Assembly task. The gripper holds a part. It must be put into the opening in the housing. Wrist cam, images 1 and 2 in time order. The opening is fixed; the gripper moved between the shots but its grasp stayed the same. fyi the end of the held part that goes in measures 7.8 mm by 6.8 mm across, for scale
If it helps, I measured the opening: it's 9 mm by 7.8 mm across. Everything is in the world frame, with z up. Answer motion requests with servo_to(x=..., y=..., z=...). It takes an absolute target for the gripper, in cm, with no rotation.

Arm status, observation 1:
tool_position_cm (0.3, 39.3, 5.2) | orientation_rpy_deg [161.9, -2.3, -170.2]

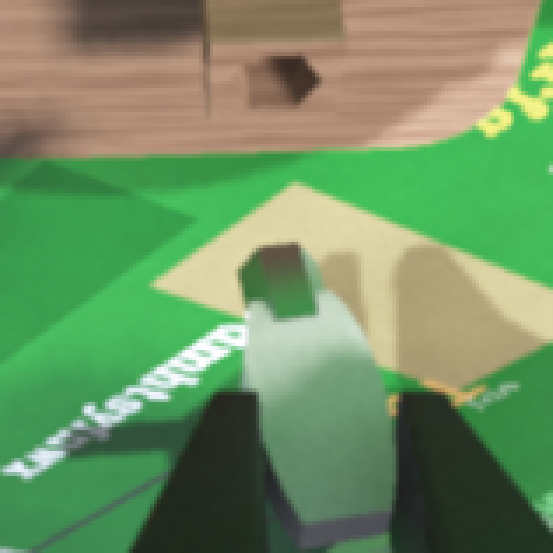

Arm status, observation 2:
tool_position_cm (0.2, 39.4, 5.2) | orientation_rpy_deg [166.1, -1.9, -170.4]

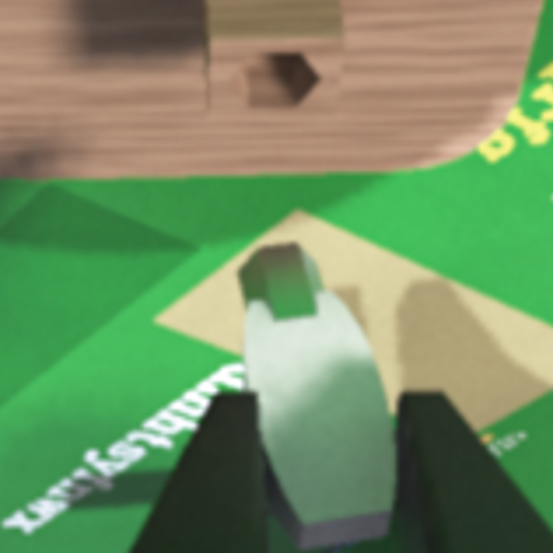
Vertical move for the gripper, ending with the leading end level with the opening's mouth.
servo_to(x=0.2, y=39.4, z=4.0)
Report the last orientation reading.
[166.1, -1.9, -170.4]
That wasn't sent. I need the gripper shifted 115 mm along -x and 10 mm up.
servo_to(x=-11.3, y=39.4, z=6.2)
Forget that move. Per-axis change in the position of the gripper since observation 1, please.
(-0.1, 0.1, 0.0)
